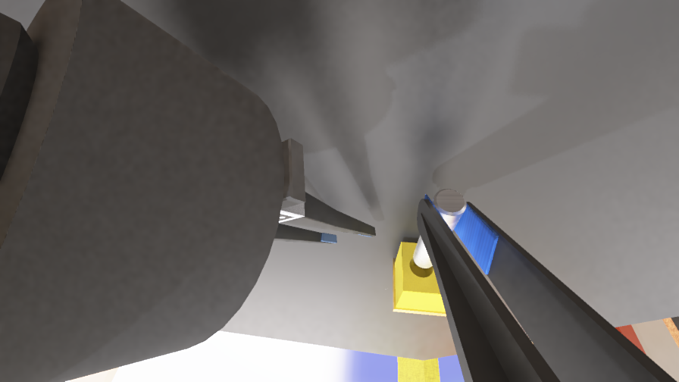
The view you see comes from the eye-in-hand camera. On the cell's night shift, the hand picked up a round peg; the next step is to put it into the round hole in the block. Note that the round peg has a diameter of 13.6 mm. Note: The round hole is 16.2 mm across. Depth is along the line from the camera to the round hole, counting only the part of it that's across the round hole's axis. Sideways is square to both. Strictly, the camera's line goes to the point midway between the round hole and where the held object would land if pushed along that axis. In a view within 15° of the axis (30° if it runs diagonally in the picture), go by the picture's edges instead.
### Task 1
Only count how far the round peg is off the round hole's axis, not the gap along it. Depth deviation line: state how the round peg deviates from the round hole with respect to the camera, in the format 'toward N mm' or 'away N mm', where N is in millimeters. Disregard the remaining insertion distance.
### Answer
toward 2 mm
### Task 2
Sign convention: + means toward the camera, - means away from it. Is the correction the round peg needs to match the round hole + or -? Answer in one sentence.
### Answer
The correction is -.
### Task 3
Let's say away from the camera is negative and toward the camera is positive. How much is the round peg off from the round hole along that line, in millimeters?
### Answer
+2 mm
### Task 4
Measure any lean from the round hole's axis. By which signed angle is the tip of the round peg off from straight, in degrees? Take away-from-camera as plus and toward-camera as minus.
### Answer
+5°
